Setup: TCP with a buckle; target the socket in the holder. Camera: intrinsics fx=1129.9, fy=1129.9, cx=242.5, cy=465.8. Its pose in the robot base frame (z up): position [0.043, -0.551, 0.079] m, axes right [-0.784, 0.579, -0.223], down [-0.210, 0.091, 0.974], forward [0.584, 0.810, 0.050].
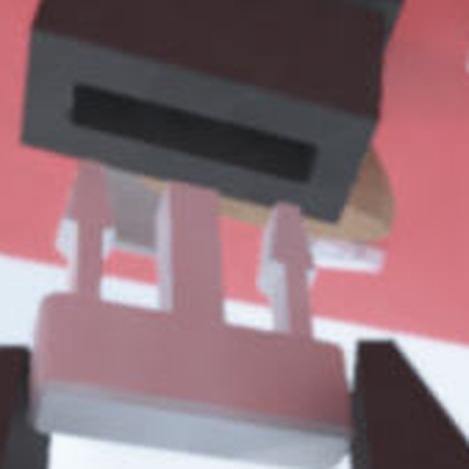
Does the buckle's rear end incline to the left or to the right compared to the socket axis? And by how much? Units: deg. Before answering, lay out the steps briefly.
Leading end at (187, 200)
30 mm back along its center line: (193, 381)
If it were straight, that would be at (153, 377)
The difference has a component of 40.7 px to the right
At about 8.84 px/mm, that's 40.7 / 8.84 = 4.6 mm
Its rear end leans asin(4.6 / 30) = 9° that way, so its leading end points to the left
So: right, 9°

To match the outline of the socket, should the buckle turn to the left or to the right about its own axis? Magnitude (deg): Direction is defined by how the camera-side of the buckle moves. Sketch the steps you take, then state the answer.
Across its leading end, its midline runs from (75, 176) to (292, 223)
Matched to the socket, that would run from (73, 184) to (295, 216)
So it's rolled about 5° to the right
So: left, 5°

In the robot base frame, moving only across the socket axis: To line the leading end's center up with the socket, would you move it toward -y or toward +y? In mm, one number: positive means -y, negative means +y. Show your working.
Move to the right ≈ -0.7 mm, along [-0.75, 0.66, -0.03]
Move away from the viewer ≈ -3.2 mm, along [0.50, 0.59, 0.63]
y: -0.7 × 0.66 + -3.2 × 0.59 = -2.4 mm
So: 2.4

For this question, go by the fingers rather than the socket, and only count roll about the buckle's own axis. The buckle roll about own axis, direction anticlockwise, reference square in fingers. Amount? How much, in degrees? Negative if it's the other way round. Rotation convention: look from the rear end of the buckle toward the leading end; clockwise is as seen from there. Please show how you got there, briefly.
Across its leading end, its midline runs from (75, 176) to (292, 223)
Square in the fingers, that would run from (73, 206) to (299, 194)
So it's rolled about 20° clockwise
So: -20

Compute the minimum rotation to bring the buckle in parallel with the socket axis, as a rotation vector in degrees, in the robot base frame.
[4, 6, 6]

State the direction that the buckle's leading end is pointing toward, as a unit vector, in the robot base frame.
[0.55, 0.36, -0.76]

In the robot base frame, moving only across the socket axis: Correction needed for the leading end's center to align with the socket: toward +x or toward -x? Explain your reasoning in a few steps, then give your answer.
Move to the right ≈ -0.7 mm, along [-0.75, 0.66, -0.03]
Move away from the viewer ≈ -3.2 mm, along [0.50, 0.59, 0.63]
x: -0.7 × -0.75 + -3.2 × 0.5 = -1.1 mm
So: -x

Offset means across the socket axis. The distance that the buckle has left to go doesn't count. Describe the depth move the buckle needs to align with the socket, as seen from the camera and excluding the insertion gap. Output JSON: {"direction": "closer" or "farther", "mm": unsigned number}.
{"direction": "closer", "mm": 3.2}

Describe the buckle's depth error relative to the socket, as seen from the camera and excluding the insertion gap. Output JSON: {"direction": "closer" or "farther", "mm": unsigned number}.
{"direction": "farther", "mm": 3.2}
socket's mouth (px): (194, 134)
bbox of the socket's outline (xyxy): [66, 80, 322, 185]
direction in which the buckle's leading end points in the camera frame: [-0.05, -0.82, 0.57]
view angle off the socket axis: 38°

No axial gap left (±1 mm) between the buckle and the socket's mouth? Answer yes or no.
no
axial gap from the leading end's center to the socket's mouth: 9.2 mm
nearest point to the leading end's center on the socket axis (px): (185, 180)
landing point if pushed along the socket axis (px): (195, 154)
